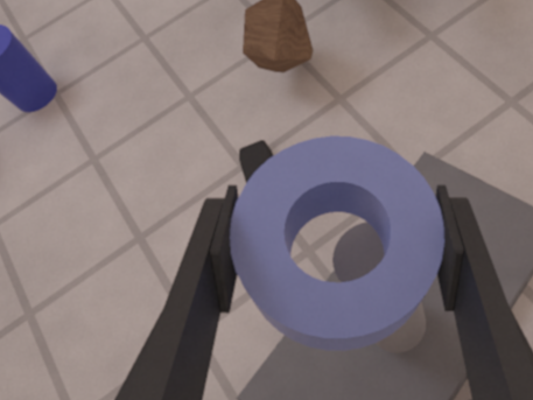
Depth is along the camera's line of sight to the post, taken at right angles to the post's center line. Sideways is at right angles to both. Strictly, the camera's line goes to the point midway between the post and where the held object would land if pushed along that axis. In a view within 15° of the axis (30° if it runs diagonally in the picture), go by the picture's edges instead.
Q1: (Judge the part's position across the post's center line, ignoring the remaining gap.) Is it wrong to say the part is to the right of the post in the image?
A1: Yes
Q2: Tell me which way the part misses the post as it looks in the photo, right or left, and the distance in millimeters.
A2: Left, 8 millimeters
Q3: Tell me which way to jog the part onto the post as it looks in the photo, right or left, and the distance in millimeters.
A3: Right, 8 millimeters
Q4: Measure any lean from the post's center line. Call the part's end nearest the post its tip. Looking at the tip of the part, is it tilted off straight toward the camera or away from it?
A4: Away
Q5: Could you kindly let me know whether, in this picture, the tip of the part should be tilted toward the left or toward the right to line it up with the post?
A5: The tip should be tilted toward the right.
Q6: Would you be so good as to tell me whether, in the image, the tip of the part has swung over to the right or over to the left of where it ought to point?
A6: It has swung 8° over to the left.
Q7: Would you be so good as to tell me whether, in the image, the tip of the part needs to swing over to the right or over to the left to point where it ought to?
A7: It needs to swing 8° over to the right.
